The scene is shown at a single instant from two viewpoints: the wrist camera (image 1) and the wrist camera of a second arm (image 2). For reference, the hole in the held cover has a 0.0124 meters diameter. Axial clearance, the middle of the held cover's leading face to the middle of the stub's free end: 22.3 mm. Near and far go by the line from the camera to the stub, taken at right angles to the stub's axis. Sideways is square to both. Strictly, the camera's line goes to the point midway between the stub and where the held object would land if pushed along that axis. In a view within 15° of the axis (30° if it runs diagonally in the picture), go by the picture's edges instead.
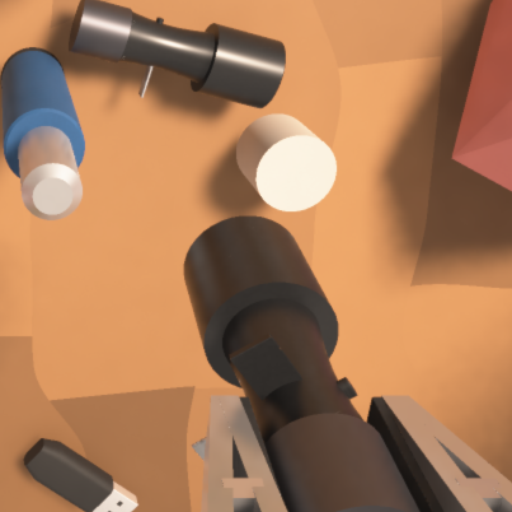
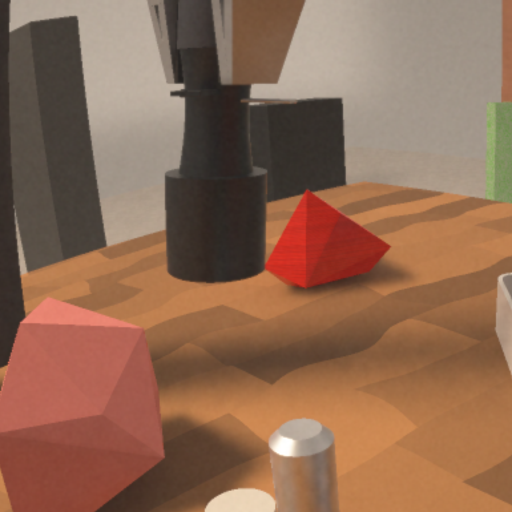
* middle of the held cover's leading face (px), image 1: (241, 265)
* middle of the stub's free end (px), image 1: (52, 196)
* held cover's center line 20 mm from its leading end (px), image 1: (272, 343)
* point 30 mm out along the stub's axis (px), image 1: (66, 273)
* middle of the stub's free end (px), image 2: (300, 429)
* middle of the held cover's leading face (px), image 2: (216, 268)
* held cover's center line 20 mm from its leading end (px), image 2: (216, 166)
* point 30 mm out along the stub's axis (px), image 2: (285, 259)
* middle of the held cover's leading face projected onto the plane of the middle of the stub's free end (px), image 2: (229, 373)
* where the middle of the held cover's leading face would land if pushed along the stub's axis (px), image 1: (207, 210)
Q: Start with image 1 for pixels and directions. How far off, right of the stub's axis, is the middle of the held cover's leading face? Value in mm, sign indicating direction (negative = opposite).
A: 25.8
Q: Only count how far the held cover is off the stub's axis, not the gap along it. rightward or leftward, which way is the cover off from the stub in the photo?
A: rightward
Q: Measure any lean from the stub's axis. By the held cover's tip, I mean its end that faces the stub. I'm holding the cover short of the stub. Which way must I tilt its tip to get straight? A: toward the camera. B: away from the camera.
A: B
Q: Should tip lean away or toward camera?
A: away
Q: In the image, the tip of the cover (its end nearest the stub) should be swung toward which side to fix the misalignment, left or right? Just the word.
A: left
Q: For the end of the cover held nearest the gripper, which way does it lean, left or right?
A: left
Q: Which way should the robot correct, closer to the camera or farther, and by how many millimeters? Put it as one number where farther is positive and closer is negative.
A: -14.2 mm
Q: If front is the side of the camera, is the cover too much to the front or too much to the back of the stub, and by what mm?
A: Too much to the back, 14.2 mm.
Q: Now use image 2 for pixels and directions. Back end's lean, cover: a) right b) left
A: a
